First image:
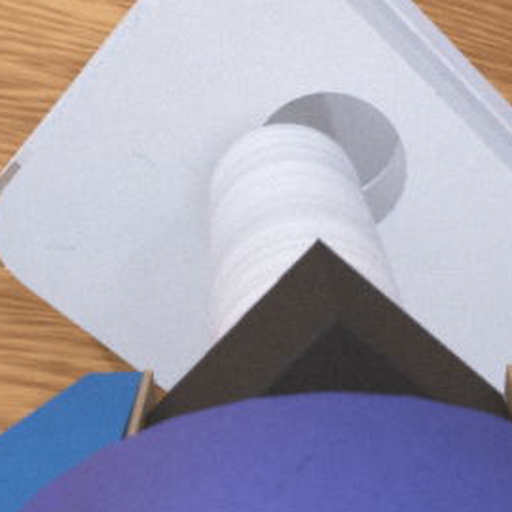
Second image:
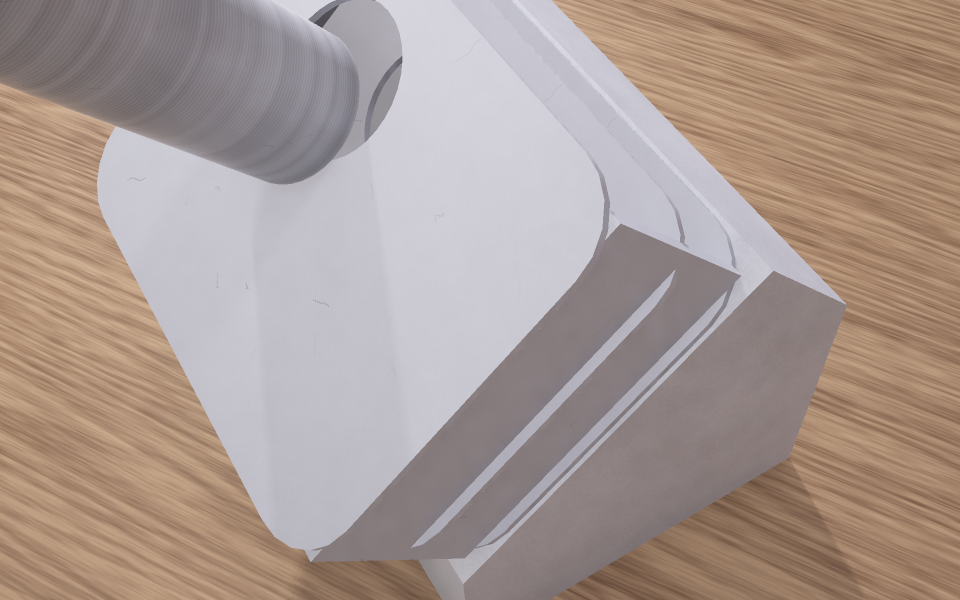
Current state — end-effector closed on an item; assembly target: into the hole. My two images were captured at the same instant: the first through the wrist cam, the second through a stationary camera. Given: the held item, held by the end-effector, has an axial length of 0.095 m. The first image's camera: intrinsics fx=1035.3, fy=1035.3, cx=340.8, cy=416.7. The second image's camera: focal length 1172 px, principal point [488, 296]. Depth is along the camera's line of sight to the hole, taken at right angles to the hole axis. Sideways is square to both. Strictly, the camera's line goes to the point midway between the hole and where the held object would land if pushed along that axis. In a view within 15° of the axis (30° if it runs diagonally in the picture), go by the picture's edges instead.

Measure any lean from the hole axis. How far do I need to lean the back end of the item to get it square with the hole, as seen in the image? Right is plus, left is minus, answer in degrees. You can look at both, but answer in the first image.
-6°
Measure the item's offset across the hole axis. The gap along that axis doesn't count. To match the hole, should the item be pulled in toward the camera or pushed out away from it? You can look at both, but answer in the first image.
Pulled in
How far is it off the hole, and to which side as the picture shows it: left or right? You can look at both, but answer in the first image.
8.0 mm to the left
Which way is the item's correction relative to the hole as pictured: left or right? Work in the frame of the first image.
Right
